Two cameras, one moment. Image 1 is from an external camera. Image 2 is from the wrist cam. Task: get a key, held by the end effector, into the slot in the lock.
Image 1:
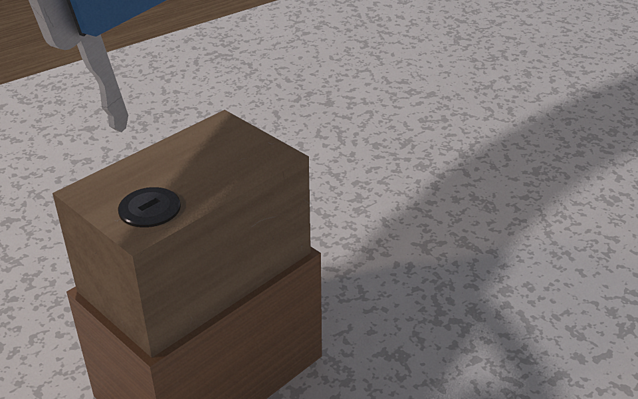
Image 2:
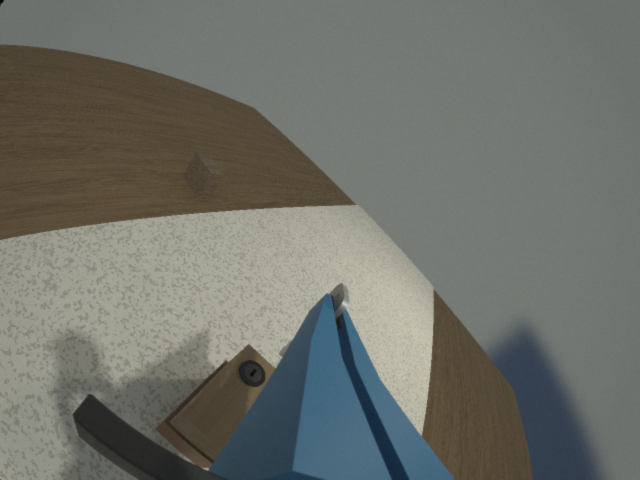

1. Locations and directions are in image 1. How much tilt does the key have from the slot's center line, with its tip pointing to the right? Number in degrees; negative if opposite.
7.4
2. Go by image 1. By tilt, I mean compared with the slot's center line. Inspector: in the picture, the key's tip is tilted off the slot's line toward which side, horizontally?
Right
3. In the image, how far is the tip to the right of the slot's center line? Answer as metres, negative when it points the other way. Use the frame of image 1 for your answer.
-0.0043
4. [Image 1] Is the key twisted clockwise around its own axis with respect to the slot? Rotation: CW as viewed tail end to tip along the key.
No
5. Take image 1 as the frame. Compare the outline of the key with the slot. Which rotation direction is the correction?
Clockwise
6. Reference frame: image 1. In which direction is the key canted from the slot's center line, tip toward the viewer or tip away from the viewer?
Away
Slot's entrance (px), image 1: (149, 204)
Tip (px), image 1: (121, 129)
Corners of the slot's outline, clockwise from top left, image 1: (137, 207), (155, 197), (160, 201), (142, 211)
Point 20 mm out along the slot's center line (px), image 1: (140, 150)
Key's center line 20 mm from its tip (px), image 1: (100, 73)
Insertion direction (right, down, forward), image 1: [0.01, 0.80, 0.60]
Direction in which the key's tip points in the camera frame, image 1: [0.10, 0.69, 0.71]
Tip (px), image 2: (280, 354)
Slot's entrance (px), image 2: (253, 372)
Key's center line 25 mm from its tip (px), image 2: (306, 329)
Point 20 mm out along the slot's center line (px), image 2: (268, 362)
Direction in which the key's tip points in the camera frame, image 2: [-0.64, 0.73, 0.23]
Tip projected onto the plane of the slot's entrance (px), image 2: (258, 370)
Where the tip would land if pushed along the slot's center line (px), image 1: (135, 208)
